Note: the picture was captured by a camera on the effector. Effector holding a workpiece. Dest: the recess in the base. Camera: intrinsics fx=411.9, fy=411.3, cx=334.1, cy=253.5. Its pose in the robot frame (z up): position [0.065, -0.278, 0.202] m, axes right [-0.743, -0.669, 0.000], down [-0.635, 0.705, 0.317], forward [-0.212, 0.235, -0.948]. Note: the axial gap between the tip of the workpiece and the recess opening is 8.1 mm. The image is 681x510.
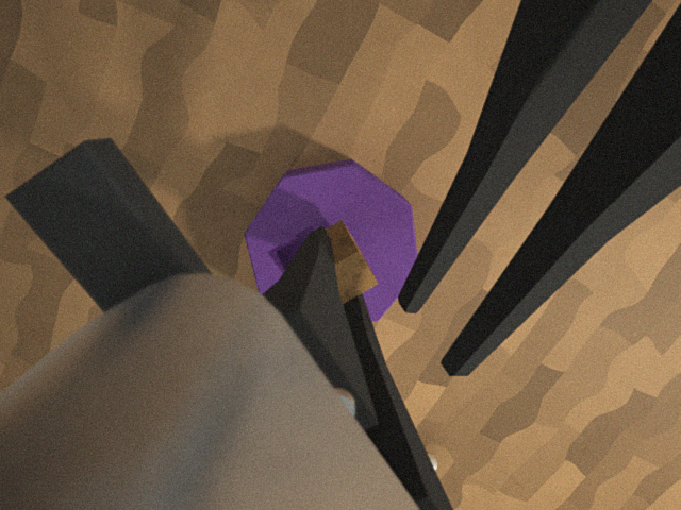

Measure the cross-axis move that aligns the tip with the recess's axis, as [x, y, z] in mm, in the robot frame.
[5.2, 15.4, 0.0]
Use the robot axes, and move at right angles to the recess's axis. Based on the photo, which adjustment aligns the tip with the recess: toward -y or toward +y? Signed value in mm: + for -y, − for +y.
-15
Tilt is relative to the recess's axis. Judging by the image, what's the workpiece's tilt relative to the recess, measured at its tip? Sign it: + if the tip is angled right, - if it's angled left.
-6.3°
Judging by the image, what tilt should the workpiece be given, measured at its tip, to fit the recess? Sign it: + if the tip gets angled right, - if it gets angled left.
6.3°
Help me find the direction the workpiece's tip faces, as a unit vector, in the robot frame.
[0.08, 0.07, -0.99]
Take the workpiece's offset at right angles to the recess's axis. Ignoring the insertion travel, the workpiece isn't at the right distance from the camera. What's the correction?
Move it farther from the camera.
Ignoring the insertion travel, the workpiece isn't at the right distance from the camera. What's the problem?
It's too close to the camera.
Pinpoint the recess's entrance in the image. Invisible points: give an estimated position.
(300,255)
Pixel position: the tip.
(331,244)
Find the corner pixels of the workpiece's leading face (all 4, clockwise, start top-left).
(304,242), (341,219), (358,246), (321,268)
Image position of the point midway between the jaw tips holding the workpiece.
(334,257)
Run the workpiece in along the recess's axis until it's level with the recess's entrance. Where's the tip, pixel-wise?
(331,239)
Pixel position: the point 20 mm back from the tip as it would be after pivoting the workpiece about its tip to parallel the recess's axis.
(330,259)
